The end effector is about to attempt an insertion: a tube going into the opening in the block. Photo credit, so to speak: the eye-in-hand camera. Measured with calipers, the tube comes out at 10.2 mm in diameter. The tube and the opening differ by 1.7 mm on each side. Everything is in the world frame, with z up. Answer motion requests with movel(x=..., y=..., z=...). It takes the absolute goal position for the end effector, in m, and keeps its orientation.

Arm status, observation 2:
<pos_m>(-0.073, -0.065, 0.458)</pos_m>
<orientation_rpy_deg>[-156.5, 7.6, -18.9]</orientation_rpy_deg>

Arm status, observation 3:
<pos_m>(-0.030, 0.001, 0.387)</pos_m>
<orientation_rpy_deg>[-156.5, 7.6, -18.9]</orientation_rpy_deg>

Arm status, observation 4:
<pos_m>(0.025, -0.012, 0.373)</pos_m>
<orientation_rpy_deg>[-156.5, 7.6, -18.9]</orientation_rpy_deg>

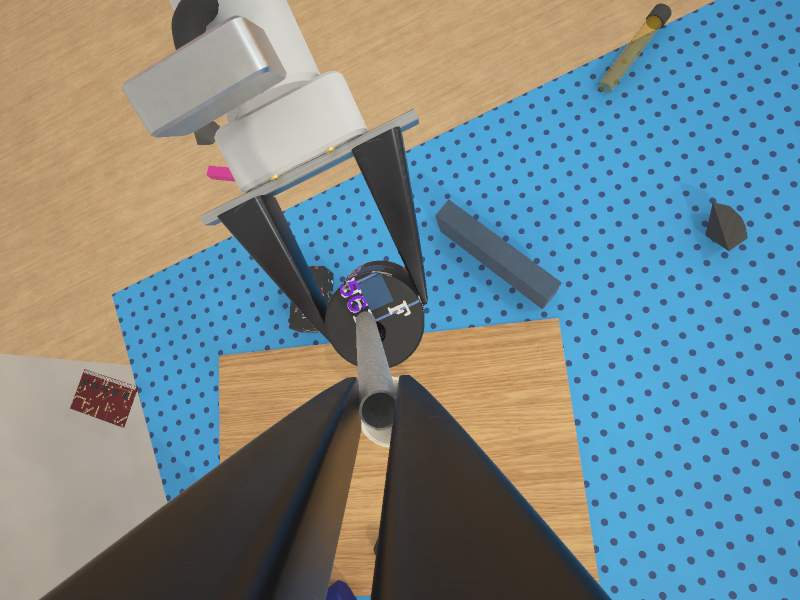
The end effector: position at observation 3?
(-0.030, 0.001, 0.387)
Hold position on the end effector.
movel(x=0.025, y=-0.012, z=0.373)
